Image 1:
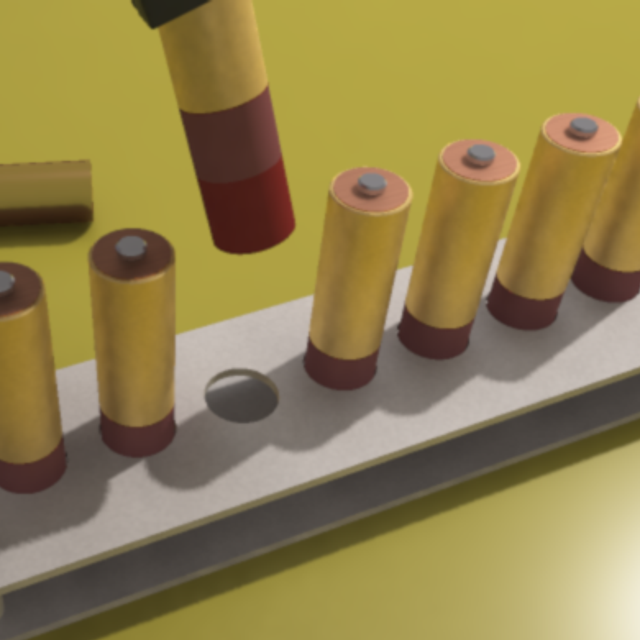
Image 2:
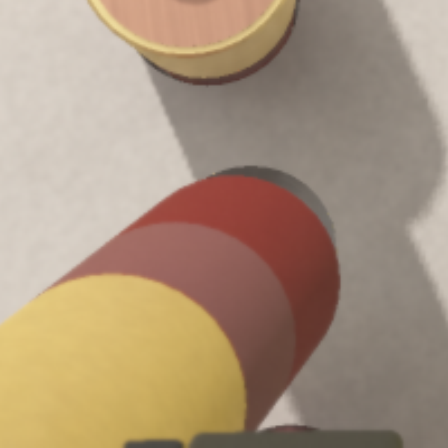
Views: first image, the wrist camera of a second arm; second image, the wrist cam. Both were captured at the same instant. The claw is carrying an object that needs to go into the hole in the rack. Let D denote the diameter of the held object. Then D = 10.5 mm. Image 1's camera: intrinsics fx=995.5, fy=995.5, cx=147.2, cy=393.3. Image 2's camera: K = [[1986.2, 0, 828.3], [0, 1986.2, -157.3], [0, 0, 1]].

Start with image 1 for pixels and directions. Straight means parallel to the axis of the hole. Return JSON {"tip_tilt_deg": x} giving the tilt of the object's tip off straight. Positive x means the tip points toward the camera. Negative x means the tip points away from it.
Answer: {"tip_tilt_deg": 8.5}
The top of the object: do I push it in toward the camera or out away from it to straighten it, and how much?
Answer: In toward the camera, 8.5 degrees
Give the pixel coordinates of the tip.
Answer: (254, 234)
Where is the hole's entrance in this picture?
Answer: (241, 395)
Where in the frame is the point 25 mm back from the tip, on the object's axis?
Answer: (209, 37)
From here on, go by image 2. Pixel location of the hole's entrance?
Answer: (247, 253)
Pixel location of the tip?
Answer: (234, 279)
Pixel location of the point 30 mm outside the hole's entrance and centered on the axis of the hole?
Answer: (236, 282)
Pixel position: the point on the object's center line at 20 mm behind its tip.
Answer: (101, 416)
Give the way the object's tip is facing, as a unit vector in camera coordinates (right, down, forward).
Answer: [-0.04, -0.05, 1.00]
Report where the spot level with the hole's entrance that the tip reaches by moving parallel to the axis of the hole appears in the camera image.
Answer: (245, 252)
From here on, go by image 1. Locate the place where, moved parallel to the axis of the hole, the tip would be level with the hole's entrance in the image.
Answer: (242, 394)
